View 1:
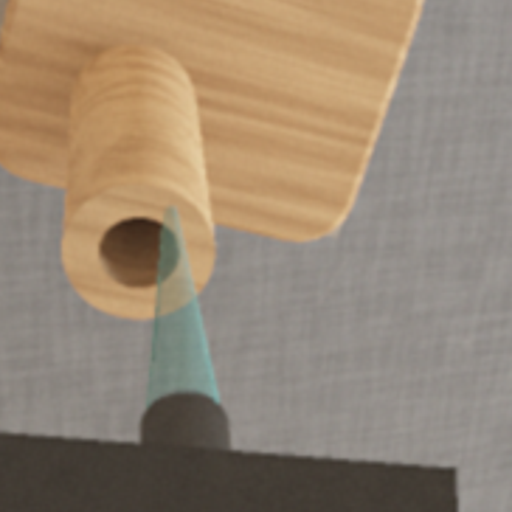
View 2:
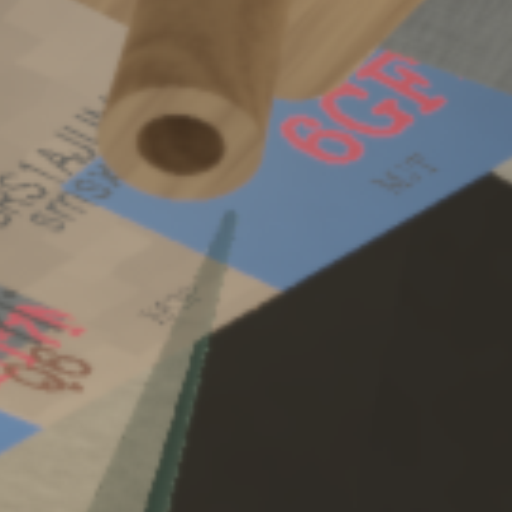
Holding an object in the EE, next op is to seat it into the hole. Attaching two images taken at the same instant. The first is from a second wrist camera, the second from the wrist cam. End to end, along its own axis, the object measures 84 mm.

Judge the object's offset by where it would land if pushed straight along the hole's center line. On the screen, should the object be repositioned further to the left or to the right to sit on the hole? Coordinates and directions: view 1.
It should be repositioned further to the left.

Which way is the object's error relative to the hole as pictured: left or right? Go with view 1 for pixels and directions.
Right

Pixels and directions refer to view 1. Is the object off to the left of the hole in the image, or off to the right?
It's off to the right.

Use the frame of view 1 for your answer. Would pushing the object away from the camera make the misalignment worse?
No

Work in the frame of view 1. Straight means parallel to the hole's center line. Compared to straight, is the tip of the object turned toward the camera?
Yes

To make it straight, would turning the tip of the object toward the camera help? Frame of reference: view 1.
No

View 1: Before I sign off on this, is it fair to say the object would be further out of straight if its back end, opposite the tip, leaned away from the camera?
Yes
